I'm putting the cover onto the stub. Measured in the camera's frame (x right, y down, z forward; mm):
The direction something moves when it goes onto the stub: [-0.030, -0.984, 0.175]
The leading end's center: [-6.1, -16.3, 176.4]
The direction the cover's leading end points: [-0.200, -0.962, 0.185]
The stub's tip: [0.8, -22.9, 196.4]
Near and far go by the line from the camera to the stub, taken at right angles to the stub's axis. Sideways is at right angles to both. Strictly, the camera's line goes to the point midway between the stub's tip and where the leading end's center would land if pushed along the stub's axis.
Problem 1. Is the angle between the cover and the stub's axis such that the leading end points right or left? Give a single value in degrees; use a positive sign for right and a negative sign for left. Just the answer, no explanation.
-10
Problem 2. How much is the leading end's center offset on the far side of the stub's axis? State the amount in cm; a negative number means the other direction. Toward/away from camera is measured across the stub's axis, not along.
-1.84
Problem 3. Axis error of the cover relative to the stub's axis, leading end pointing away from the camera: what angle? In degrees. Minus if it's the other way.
1
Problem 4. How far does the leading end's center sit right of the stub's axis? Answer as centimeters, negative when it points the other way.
-0.73
